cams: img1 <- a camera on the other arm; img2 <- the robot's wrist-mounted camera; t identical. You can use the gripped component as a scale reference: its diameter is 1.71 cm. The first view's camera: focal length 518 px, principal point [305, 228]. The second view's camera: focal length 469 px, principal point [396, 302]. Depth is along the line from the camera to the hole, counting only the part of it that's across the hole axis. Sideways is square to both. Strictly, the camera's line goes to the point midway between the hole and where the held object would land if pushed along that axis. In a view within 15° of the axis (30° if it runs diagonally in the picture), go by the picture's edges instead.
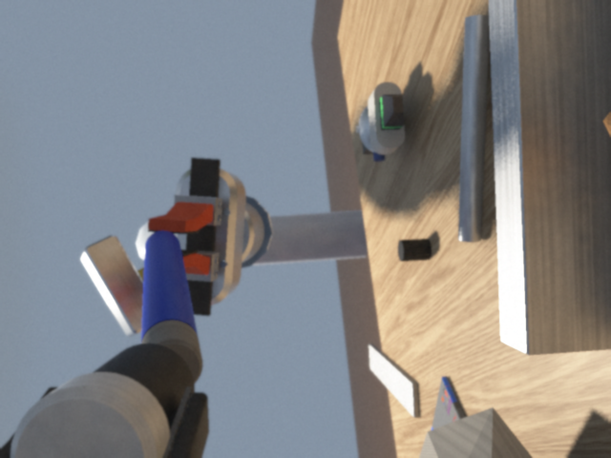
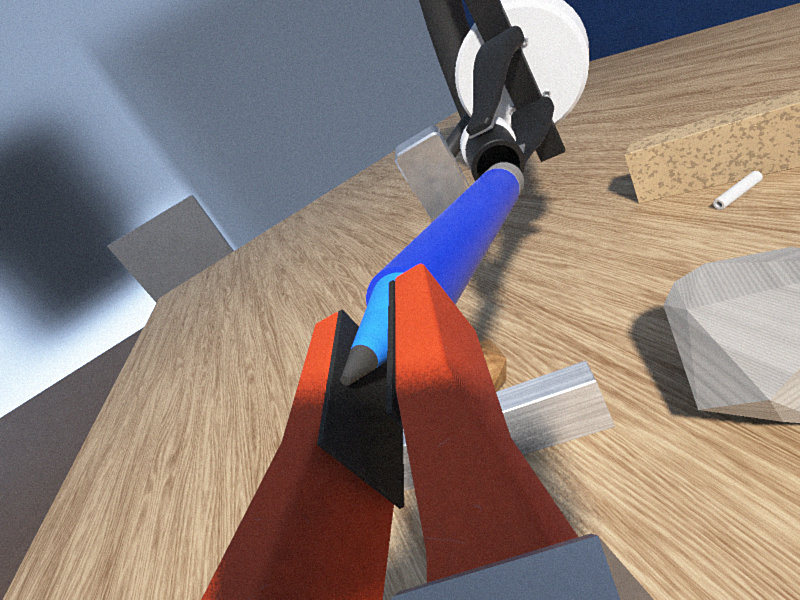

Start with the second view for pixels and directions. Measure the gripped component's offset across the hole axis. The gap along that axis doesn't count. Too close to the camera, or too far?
Too far.

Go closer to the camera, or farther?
Closer.

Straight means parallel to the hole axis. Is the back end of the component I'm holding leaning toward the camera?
Yes.

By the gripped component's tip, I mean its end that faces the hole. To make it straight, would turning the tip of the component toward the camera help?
Yes
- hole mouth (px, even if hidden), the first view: [148, 388]
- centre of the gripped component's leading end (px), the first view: [172, 369]
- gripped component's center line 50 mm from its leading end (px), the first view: [166, 301]
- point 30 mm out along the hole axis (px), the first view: [179, 356]
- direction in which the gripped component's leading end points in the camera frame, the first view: [0.28, 0.24, -0.93]
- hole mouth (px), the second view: [498, 166]
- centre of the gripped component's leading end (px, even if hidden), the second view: [503, 182]
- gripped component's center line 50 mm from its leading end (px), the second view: [479, 213]
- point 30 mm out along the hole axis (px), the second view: [510, 191]
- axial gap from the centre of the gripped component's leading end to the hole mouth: 13.6 mm
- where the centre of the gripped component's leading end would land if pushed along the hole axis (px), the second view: [498, 171]
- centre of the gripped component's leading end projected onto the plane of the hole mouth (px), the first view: [157, 385]
